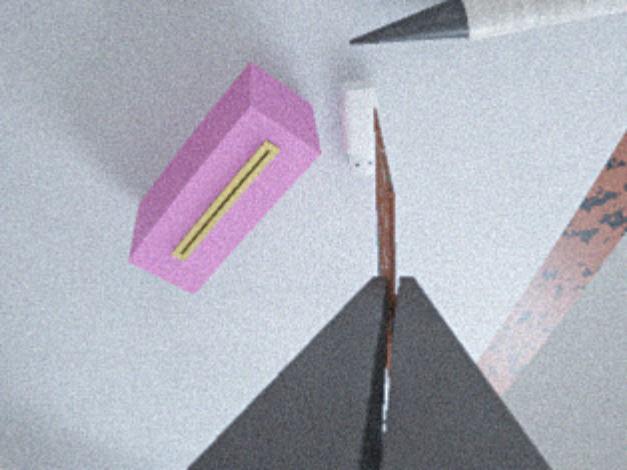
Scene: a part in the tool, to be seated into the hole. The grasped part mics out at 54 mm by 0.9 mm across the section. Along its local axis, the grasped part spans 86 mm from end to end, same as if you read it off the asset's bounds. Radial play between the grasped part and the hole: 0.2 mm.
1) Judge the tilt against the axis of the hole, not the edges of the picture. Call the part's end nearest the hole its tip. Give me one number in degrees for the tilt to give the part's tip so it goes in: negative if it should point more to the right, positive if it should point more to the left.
+7°
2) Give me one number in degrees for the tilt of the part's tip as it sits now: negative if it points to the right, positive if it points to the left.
-7°
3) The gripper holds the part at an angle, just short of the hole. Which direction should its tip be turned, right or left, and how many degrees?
Left, 7 degrees
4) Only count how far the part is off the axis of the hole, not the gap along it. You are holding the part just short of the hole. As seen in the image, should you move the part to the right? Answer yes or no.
No
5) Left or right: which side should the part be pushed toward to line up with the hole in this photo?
left
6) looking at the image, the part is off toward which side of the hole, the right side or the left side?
the right side
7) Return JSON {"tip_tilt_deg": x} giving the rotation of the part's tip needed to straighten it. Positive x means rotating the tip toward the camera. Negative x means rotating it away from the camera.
{"tip_tilt_deg": 19}
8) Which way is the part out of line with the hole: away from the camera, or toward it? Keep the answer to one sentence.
It is out of line toward the camera.
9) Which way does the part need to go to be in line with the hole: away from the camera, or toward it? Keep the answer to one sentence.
It needs to go away from the camera.
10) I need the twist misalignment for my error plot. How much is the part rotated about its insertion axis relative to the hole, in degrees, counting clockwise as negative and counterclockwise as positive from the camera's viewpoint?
42°
